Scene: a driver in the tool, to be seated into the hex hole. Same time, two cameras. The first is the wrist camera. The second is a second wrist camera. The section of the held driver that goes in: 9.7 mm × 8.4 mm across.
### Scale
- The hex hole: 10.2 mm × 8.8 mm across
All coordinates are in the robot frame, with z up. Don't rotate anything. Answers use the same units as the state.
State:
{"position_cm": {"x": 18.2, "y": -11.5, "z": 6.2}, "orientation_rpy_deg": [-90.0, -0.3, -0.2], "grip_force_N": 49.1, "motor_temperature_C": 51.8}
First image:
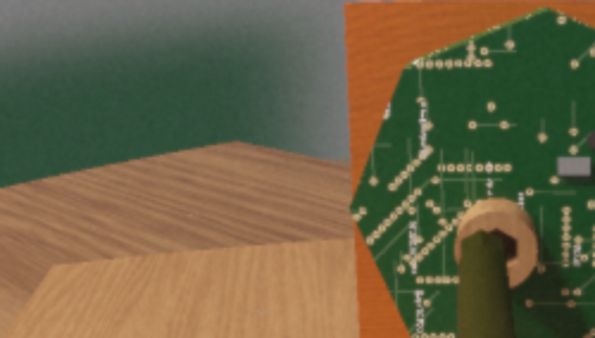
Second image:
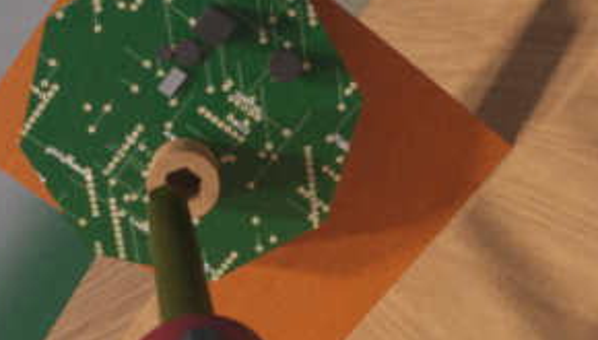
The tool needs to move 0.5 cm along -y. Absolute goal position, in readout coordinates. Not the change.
{"x": 18.2, "y": -12.0, "z": 6.2}
